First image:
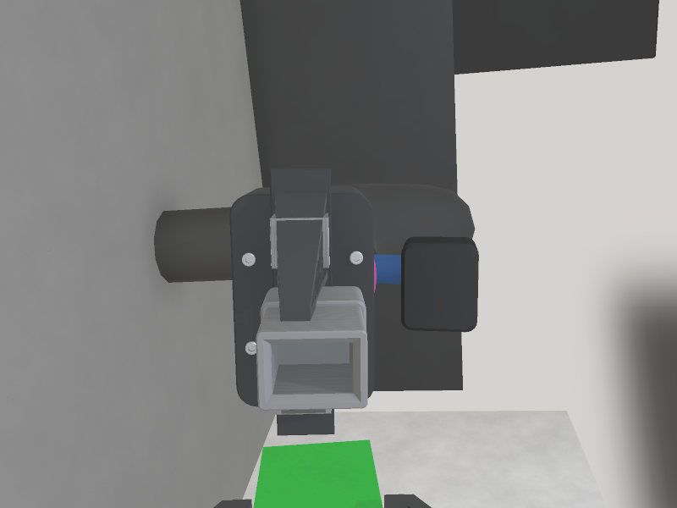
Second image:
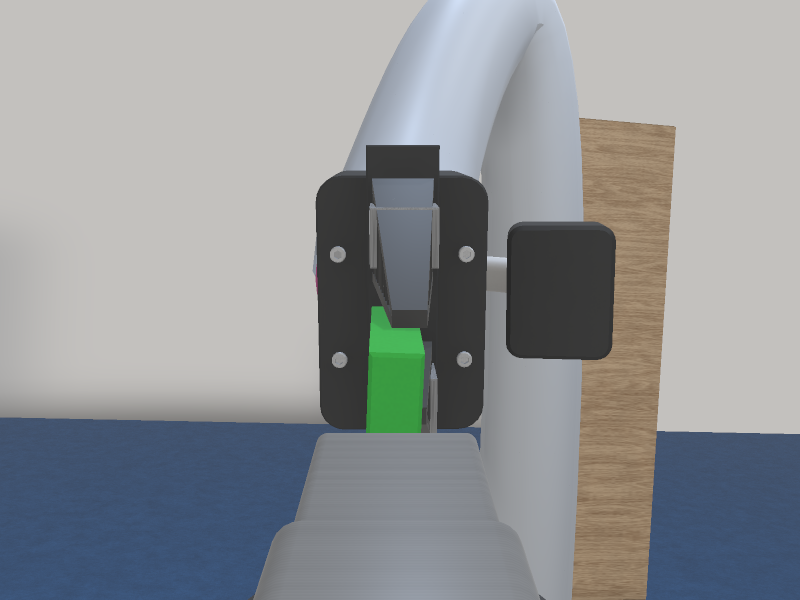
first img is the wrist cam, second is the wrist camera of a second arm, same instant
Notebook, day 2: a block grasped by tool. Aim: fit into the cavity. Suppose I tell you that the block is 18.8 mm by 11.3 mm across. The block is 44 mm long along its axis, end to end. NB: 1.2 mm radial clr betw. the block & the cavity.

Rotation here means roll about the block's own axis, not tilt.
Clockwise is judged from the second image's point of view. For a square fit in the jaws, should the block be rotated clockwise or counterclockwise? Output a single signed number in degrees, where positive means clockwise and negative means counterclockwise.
-2
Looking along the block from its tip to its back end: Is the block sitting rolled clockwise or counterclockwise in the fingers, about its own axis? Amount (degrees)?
clockwise, 2°
